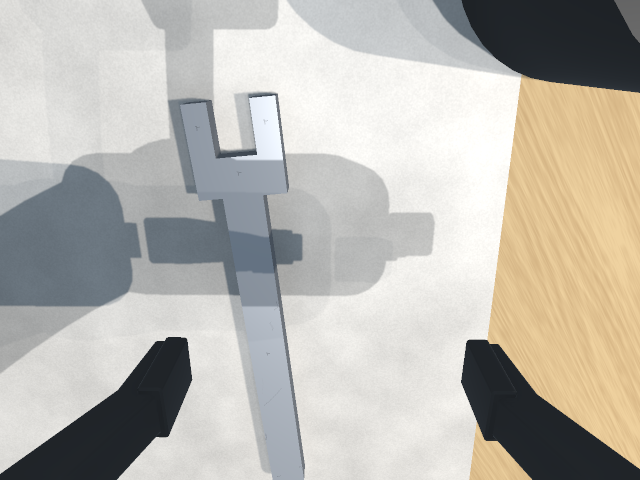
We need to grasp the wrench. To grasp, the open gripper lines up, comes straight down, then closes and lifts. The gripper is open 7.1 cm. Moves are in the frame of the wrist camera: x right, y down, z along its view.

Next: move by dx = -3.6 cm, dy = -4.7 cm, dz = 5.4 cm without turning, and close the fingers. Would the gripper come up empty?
No.

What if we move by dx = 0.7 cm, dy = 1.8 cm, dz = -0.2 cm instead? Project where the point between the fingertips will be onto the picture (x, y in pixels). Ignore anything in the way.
(354, 434)

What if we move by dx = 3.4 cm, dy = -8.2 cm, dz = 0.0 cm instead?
(457, 44)

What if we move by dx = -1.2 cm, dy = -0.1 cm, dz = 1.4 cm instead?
(282, 343)

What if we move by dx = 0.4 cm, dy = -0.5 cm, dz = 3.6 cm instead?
(335, 317)

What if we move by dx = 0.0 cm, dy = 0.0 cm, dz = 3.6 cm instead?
(324, 332)

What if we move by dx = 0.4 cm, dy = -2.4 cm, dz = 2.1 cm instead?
(337, 263)
